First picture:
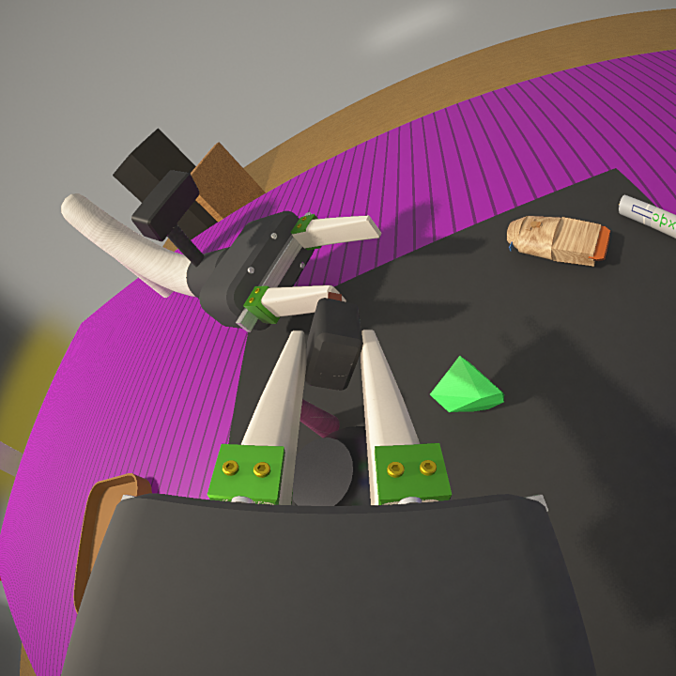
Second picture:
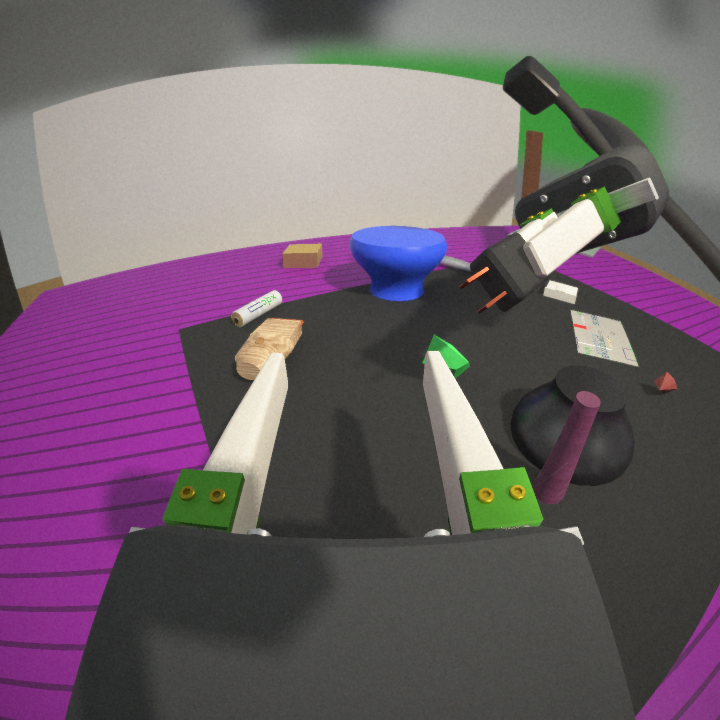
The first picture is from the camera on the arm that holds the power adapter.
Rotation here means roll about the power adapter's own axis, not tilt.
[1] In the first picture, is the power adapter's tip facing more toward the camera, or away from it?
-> away
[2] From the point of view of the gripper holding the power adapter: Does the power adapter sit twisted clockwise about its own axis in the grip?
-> yes
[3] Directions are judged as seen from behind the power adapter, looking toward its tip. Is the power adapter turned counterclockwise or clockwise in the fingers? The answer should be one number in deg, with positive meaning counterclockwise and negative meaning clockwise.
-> -16
